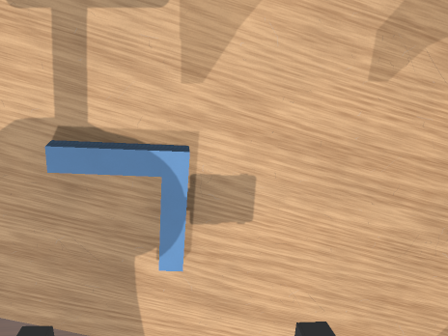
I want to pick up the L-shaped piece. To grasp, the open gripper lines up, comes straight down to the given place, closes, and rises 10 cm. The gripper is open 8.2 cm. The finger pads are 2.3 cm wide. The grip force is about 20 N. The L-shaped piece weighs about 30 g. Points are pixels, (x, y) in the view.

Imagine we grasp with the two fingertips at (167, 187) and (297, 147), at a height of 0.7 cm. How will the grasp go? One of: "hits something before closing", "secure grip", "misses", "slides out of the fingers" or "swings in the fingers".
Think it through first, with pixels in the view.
Way in: a finger hits the L-shaped piece at (161, 176).
Answer: hits something before closing
